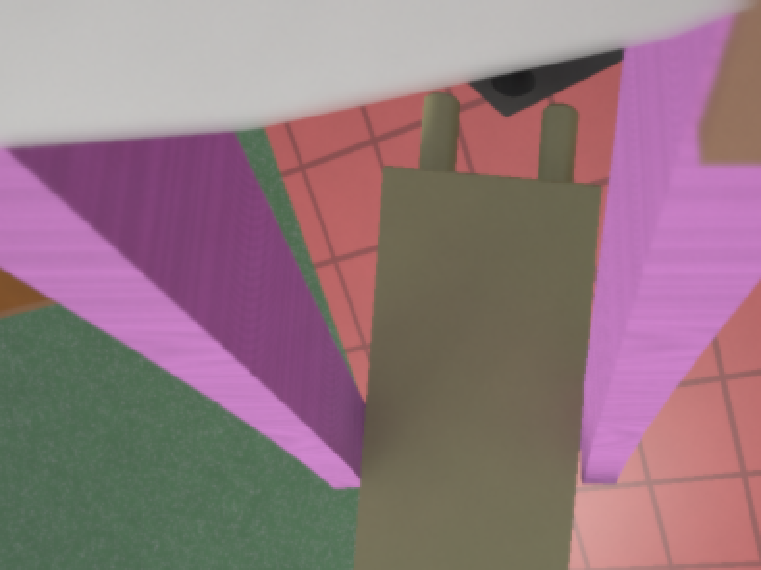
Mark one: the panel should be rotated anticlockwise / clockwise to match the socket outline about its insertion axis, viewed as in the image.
anticlockwise
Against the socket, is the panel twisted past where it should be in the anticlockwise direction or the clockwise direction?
clockwise
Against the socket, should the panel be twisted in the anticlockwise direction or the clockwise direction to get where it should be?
anticlockwise
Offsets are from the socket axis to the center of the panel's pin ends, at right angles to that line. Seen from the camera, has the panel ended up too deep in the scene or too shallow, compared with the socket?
Too deep
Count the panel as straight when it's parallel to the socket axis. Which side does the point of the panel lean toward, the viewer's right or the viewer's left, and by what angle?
The viewer's right, 6°
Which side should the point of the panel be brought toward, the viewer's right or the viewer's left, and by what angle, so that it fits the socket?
The viewer's left, 6°
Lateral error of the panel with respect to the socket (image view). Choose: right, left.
Left
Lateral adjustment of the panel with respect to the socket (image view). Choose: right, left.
Right
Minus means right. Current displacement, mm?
8.6 mm
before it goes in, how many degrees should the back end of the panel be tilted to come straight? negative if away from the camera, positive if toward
+19°
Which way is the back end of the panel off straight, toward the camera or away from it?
Away from the camera, by 19°.
